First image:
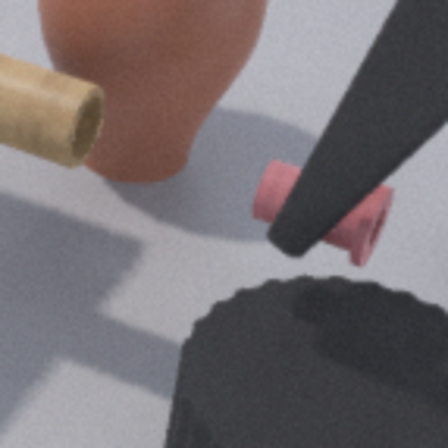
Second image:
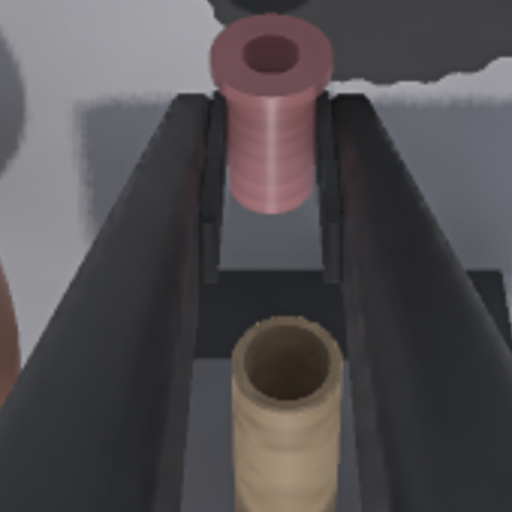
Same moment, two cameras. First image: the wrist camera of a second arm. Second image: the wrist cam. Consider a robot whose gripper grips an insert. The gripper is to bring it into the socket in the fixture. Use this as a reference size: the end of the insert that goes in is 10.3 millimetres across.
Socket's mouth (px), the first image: [87, 128]
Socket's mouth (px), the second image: [287, 361]
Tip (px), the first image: [264, 189]
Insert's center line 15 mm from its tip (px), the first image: [347, 217]
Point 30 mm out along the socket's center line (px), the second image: [288, 206]
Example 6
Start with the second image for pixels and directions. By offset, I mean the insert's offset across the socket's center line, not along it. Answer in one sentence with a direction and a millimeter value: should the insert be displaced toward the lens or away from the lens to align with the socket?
It should be displaced 1.4 mm toward the lens.
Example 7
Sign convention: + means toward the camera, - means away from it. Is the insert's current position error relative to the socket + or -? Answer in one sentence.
The error is -.
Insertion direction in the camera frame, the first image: [-0.87, -0.38, 0.32]
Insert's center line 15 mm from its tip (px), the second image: [271, 88]
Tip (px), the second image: [271, 180]
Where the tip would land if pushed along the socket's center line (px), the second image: [271, 352]
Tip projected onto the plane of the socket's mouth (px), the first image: [91, 129]
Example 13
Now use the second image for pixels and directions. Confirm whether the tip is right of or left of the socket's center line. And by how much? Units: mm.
2.2 mm left
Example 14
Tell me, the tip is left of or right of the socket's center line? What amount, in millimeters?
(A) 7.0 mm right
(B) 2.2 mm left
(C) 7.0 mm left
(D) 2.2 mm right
B
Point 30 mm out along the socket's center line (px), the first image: [245, 182]
